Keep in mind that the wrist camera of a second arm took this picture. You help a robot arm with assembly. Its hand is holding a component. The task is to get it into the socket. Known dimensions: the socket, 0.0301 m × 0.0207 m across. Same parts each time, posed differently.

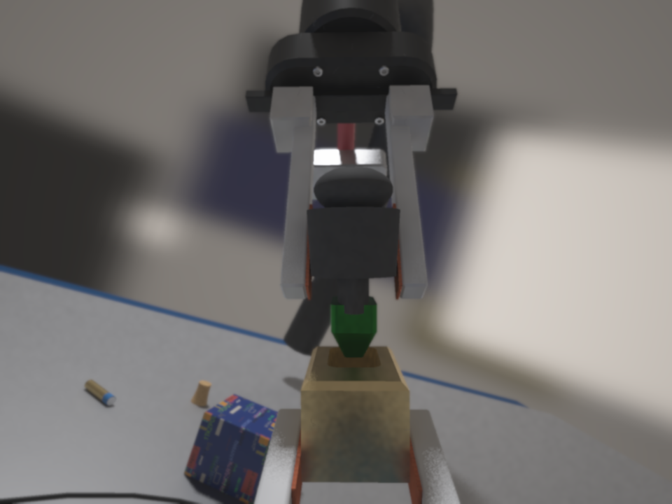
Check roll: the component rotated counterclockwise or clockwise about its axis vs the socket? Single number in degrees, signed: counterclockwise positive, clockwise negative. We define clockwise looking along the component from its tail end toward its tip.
0
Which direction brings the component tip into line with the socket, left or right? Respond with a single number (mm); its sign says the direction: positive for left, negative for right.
0.0
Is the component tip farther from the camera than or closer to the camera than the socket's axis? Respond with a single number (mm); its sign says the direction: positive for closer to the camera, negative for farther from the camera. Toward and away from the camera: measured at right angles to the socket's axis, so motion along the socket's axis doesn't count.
0.0
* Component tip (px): x=353, y=353
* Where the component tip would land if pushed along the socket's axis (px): x=353, y=356

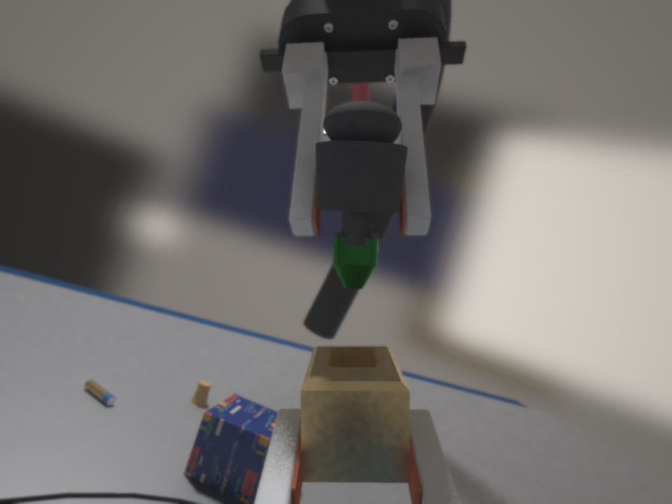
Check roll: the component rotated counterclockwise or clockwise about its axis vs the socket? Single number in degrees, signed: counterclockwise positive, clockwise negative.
-3
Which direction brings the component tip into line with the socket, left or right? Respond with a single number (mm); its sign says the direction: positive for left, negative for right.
0.4
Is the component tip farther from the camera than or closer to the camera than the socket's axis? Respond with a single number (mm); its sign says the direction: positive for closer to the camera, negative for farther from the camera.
-9.5
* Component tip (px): x=354, y=285
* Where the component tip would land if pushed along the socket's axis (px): x=354, y=350

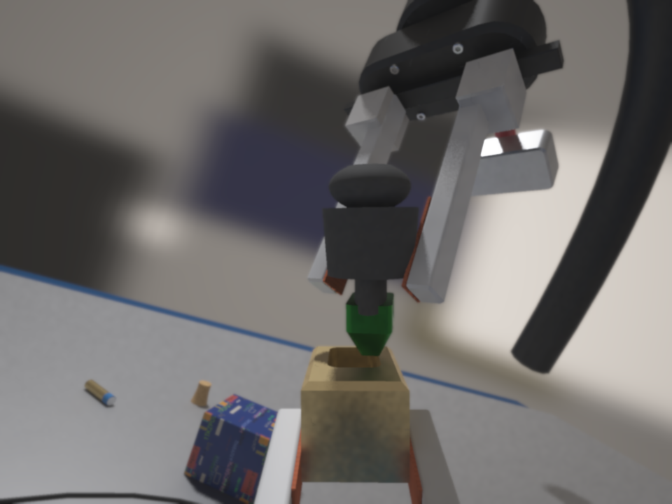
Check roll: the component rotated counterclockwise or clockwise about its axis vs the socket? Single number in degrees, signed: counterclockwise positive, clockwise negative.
-8
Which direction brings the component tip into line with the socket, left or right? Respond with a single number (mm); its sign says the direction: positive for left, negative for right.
7.3
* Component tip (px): x=371, y=351
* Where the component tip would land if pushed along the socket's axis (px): x=371, y=356

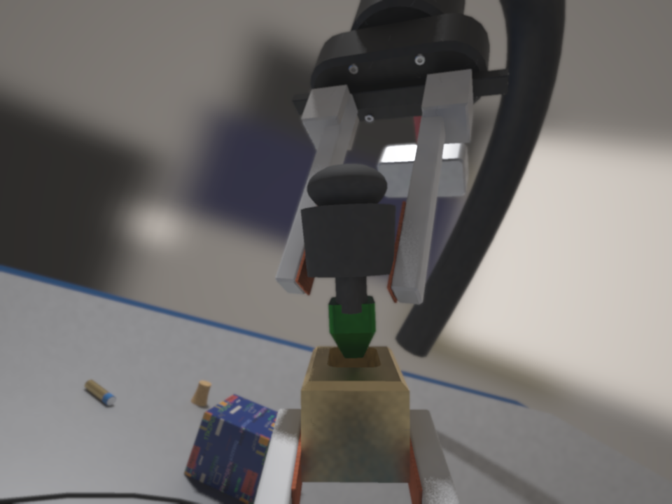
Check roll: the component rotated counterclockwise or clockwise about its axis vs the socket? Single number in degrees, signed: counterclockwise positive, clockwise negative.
-1
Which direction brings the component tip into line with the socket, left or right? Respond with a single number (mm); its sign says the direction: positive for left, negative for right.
0.1
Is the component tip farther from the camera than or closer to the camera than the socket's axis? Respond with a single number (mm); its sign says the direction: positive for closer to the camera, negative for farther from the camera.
3.2
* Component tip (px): x=353, y=354
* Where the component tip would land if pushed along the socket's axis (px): x=353, y=358

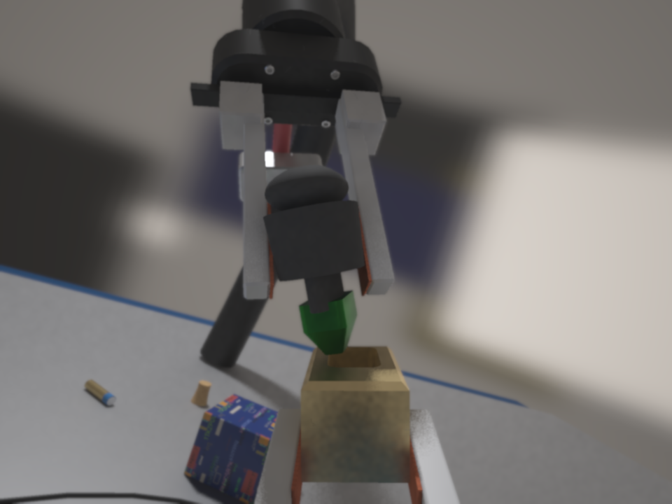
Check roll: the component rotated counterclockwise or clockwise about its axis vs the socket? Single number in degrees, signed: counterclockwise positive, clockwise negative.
-12
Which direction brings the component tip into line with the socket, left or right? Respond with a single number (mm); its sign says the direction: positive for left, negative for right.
-7.0
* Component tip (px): x=336, y=350
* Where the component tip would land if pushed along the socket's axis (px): x=336, y=356

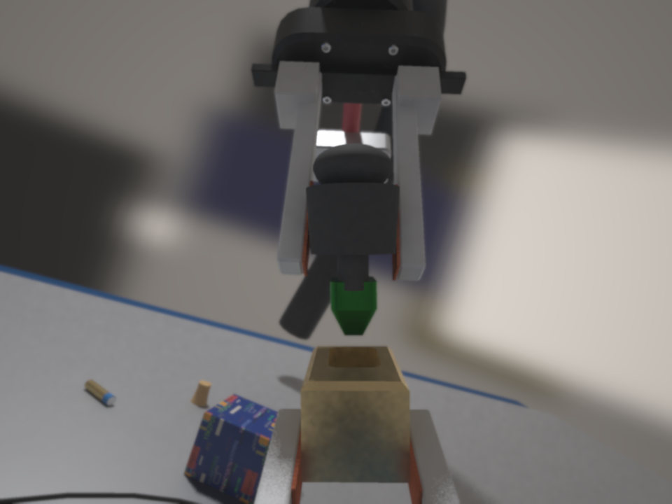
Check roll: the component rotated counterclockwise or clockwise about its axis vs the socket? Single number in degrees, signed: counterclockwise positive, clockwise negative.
0
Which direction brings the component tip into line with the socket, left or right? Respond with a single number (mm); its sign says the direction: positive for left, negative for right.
0.0
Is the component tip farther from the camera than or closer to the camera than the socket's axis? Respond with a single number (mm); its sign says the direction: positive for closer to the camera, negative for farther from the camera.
0.0
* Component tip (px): x=353, y=332
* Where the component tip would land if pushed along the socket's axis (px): x=353, y=356

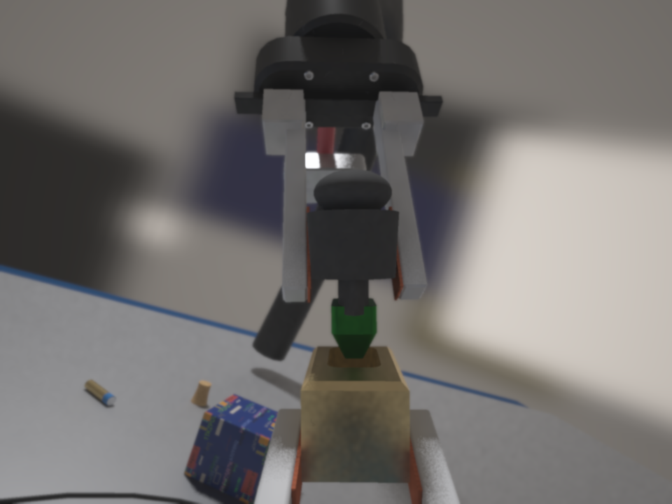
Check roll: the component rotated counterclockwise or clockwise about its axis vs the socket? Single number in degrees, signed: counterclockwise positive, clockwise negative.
0
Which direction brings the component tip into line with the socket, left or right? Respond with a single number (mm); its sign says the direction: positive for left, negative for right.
0.1
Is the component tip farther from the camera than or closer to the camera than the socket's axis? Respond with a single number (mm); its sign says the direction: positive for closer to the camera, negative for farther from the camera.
-1.4
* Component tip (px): x=353, y=354
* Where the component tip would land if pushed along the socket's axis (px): x=353, y=355

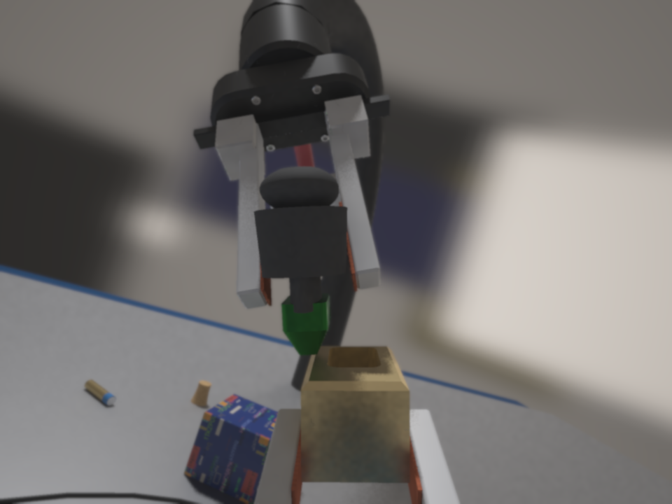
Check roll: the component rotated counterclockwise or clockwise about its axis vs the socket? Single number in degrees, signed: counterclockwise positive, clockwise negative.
0
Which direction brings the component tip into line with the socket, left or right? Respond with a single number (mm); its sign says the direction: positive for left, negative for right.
-18.3
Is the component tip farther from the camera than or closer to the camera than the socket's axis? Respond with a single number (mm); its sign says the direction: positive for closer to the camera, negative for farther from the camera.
-2.4
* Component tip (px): x=309, y=351
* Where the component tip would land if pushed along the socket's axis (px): x=309, y=355
